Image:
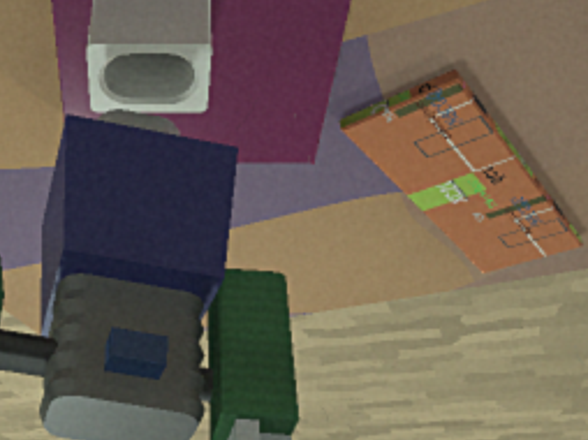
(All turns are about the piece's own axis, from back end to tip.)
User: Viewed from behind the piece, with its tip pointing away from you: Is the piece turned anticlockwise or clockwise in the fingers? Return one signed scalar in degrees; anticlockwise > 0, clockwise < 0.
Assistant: -9.1
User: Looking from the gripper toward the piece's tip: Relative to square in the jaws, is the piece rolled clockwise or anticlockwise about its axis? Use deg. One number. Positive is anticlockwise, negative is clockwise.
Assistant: -9.1
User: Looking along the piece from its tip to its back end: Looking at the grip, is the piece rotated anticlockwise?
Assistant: yes
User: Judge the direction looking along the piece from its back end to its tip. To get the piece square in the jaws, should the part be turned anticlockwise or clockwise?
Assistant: anticlockwise
